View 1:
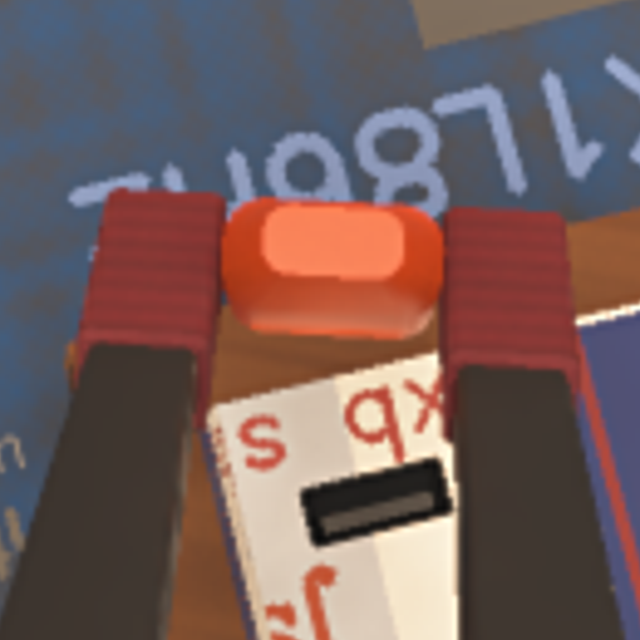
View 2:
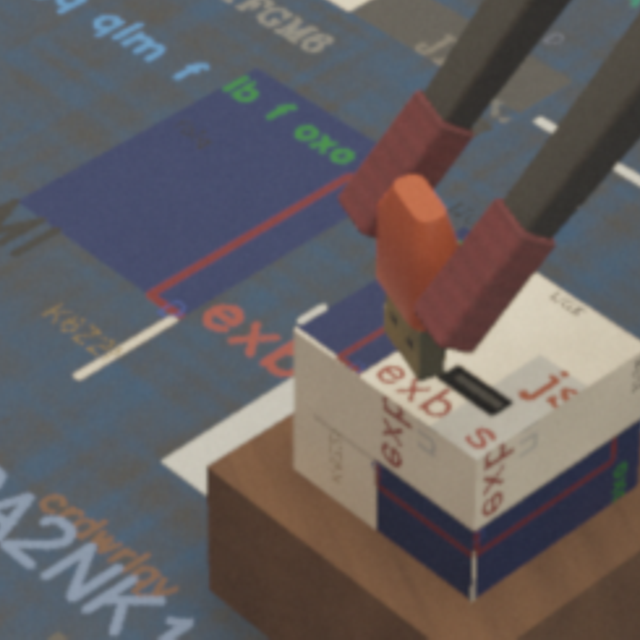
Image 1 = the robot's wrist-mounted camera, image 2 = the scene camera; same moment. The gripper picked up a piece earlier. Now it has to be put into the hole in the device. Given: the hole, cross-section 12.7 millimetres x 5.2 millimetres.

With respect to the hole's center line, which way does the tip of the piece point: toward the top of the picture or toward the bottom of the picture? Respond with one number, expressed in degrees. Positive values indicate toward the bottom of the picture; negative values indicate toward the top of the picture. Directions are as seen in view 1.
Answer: +3
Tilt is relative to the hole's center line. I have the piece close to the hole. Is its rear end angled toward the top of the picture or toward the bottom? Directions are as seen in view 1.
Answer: Top
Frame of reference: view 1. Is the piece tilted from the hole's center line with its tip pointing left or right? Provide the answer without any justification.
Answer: right
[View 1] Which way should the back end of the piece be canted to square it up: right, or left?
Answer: It should be canted right.
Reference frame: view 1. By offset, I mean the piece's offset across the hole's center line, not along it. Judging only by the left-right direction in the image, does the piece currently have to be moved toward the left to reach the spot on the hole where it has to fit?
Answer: No
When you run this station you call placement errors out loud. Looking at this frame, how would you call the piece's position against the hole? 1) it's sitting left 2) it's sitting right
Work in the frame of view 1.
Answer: 1
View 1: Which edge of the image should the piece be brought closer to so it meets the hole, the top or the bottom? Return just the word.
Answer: bottom
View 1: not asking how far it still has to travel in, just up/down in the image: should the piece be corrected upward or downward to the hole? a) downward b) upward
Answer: a
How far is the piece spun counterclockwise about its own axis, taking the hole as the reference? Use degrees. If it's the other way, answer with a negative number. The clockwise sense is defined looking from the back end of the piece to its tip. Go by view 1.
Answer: -17
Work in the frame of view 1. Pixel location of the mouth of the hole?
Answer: (376, 501)
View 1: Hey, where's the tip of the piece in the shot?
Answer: (329, 307)
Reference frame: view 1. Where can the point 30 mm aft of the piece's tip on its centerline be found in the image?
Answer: (333, 246)
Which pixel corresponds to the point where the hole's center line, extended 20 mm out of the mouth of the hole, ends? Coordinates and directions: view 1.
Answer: (406, 495)
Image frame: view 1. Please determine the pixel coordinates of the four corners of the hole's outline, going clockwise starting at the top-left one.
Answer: (297, 489), (440, 454), (456, 514), (311, 550)
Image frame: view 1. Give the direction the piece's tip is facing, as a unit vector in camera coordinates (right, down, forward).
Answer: [0.03, 0.28, 0.96]
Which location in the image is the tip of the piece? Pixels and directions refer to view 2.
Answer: (414, 352)
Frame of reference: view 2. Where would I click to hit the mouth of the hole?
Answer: (475, 390)
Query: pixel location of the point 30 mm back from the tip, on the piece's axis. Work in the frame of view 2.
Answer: (419, 208)
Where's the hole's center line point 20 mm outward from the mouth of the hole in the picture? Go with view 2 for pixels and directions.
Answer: (478, 291)
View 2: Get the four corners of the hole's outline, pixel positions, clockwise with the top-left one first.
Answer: (434, 377), (458, 362), (515, 402), (492, 418)
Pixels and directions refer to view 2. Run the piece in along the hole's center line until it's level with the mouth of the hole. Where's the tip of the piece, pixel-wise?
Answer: (412, 443)
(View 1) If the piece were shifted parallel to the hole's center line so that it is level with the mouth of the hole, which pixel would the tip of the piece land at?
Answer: (308, 327)
